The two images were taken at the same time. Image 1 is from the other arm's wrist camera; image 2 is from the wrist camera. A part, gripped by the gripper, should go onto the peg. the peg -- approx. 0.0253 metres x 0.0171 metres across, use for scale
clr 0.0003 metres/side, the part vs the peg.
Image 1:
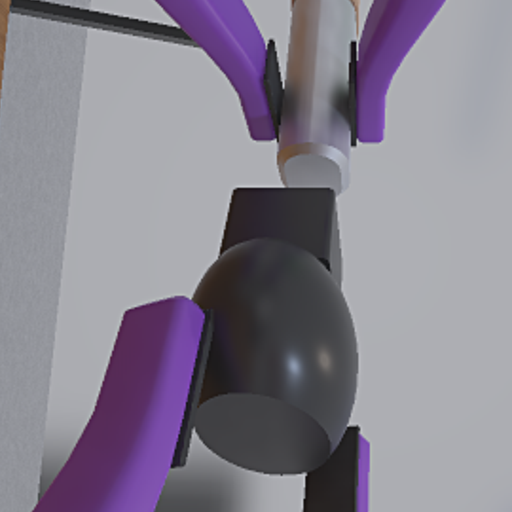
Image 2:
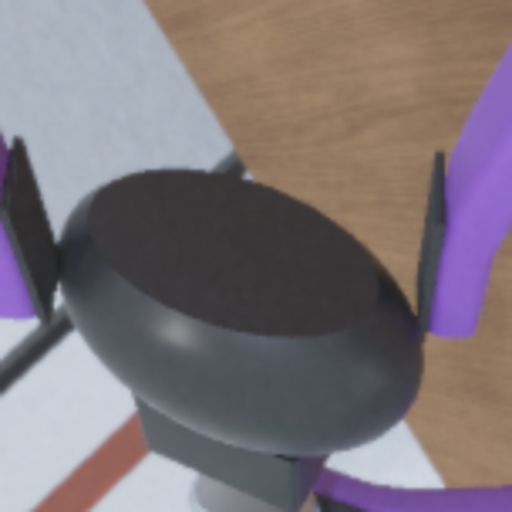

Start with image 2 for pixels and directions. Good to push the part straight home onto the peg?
No. Tilt the part's tail end 8° to the left and 9° further from the camera, pivoting on its leading end. Move the part 4.2 mm to the left and 1.1 mm nearer to the camera. Then push it straight on.
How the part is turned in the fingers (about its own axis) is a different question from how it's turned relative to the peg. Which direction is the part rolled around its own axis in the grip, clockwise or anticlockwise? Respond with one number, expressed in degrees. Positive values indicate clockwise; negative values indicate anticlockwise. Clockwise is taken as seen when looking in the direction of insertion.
23
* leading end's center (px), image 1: (291, 231)
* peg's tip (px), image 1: (313, 179)
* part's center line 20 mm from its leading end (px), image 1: (282, 306)
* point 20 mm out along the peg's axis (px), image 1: (308, 254)
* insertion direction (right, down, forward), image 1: [0.03, -0.91, 0.41]
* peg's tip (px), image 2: (248, 492)
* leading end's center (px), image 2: (248, 432)
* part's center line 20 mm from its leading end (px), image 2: (241, 368)
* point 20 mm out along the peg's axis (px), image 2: (220, 430)
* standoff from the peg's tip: 15.1 mm
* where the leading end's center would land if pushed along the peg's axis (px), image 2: (266, 479)
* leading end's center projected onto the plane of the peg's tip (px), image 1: (296, 174)
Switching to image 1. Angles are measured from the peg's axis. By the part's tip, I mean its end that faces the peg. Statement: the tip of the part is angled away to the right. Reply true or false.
true
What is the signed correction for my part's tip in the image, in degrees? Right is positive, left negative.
-2°
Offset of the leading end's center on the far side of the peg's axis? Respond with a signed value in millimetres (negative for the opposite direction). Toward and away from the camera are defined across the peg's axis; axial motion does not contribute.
-1.3
